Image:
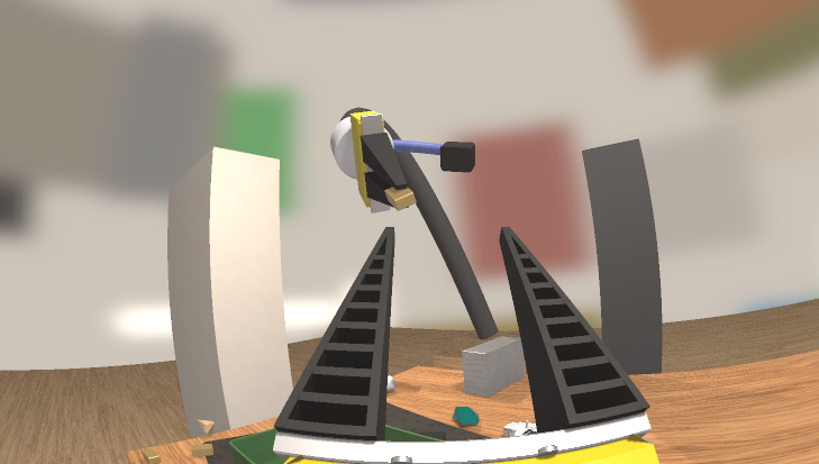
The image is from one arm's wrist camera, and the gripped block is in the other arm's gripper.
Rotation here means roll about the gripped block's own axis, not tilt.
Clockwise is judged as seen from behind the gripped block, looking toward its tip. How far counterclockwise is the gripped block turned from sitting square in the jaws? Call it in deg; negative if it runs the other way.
-13.9
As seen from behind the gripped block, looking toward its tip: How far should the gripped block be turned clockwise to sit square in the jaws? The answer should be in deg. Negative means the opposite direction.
-13.9
